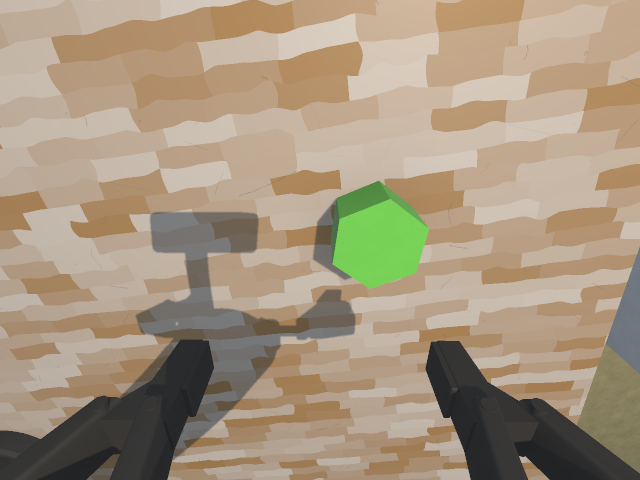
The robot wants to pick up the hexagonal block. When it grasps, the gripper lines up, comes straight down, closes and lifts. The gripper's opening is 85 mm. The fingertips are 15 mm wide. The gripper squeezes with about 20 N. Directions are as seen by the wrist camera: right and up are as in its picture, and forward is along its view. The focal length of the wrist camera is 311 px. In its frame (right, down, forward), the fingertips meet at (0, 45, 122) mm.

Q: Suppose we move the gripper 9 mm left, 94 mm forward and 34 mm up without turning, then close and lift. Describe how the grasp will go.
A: A finger hits the hexagonal block on the way in.

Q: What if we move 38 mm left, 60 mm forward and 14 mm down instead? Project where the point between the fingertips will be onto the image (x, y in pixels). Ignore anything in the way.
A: (254, 340)

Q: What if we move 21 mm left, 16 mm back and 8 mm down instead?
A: (258, 393)

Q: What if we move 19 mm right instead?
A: (367, 354)

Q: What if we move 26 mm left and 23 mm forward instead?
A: (265, 336)

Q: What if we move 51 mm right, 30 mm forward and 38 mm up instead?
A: (423, 254)

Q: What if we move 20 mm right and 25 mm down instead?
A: (370, 418)

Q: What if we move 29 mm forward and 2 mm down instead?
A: (319, 336)

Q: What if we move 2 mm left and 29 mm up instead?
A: (315, 280)
